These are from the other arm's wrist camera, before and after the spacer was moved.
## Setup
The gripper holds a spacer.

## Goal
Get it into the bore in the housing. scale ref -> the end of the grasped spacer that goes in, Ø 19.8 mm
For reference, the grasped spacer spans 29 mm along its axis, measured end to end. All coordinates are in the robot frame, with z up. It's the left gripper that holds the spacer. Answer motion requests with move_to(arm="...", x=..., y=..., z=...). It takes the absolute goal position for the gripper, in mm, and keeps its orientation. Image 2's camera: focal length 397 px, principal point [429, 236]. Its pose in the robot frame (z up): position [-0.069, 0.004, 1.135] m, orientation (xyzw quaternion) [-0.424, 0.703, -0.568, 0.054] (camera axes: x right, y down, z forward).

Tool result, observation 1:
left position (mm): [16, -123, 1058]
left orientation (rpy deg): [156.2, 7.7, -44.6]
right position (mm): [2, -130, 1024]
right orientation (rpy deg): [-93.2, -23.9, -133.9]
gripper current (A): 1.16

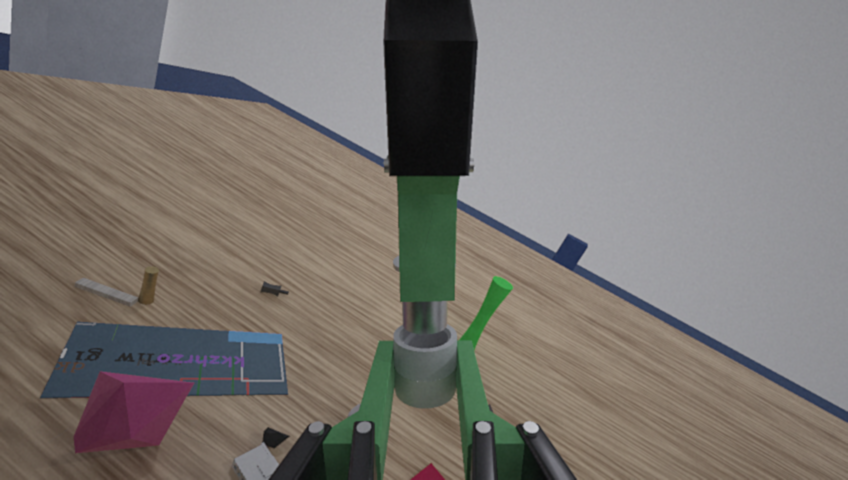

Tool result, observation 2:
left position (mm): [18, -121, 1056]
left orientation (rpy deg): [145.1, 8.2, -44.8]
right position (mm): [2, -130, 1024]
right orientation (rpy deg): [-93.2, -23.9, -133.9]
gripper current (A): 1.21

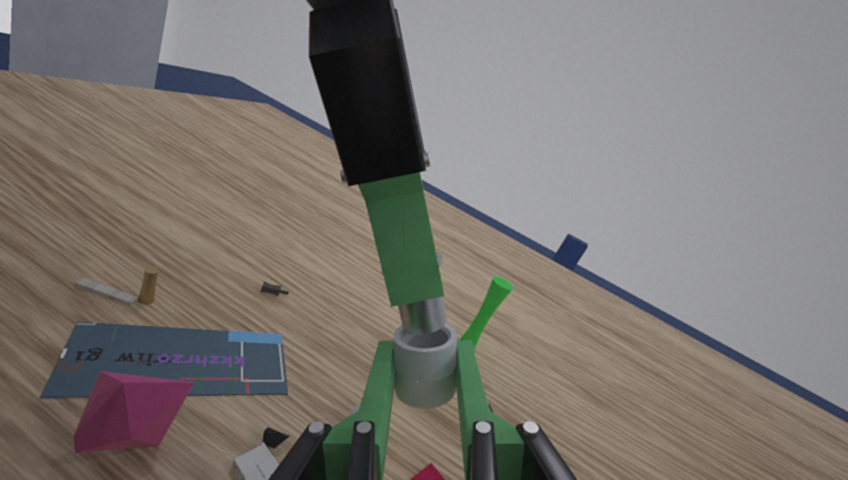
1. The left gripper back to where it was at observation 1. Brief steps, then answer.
Now at [18, -121, 1056]
Move by [-2, -2, 2]
x: 18 - 2 = 16
y: -121 - 2 = -123
z: 1056 + 2 = 1058
So: move_to(arm="left", x=16, y=-123, z=1058)
